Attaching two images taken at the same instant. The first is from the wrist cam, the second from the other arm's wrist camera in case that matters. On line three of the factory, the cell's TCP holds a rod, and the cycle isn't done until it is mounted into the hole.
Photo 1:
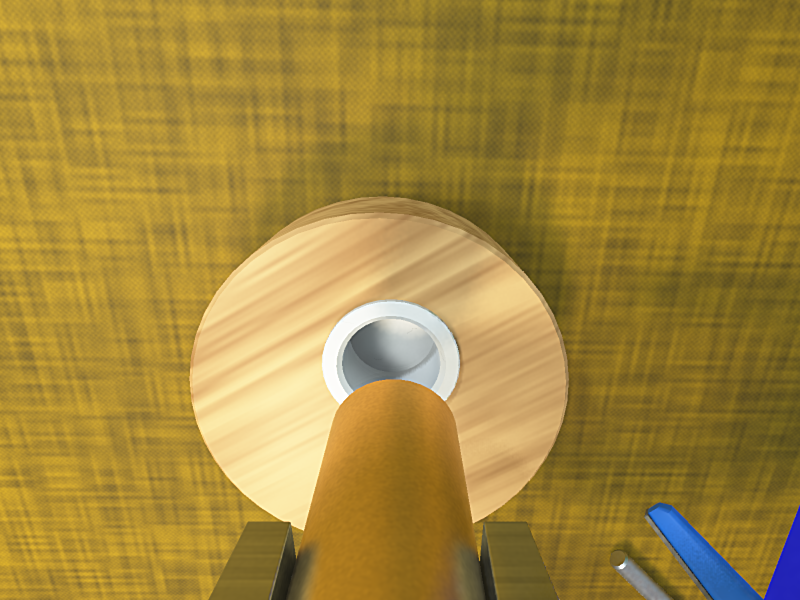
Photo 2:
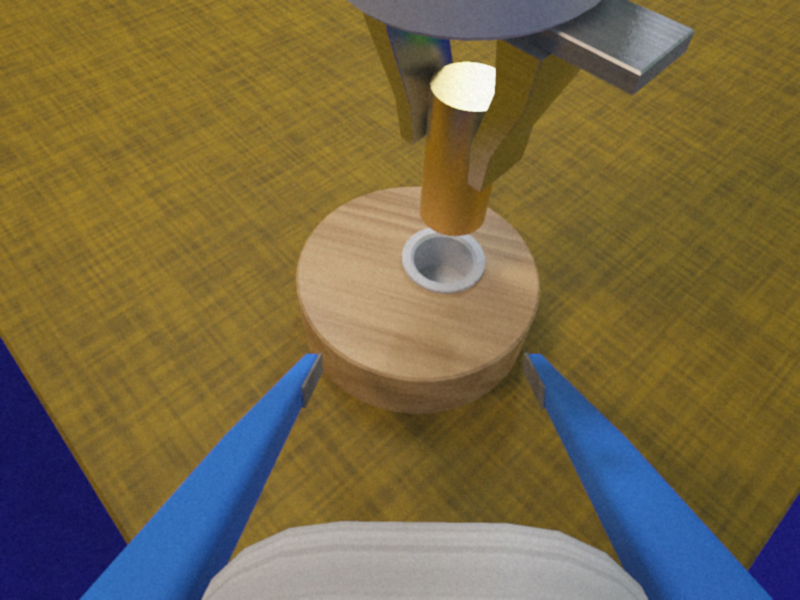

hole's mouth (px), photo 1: [391, 366]
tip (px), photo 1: [394, 435]
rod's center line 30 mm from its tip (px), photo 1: [388, 555]
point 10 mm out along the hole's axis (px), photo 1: [390, 385]
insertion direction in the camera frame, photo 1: [-0.02, -0.34, 0.94]
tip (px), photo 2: [452, 211]
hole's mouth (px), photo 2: [443, 257]
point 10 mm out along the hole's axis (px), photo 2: [446, 242]
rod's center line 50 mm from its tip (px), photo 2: [469, 101]
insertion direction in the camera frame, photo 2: [-0.04, 0.57, 0.82]
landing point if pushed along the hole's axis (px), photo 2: [444, 259]
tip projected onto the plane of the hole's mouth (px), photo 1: [394, 368]

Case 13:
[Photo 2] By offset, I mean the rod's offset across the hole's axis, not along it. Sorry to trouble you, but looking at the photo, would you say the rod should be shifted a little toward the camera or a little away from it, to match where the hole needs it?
away

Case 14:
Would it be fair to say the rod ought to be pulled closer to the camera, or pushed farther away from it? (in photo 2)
pushed

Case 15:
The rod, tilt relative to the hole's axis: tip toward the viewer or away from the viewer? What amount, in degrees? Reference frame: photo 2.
toward, 1°

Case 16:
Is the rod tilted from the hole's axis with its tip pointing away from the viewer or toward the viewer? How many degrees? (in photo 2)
toward, 1°

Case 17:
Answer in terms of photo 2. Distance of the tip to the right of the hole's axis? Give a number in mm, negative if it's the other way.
1

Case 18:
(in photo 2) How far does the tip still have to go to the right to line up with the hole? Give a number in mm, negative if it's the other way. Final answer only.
-1

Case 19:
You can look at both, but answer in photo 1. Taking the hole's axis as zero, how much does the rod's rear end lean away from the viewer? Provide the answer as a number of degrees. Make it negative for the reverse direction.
-1

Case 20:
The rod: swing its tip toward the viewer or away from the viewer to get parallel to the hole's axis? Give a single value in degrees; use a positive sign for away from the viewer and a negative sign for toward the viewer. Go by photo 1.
-1

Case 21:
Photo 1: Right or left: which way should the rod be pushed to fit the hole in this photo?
It should be pushed to the left.
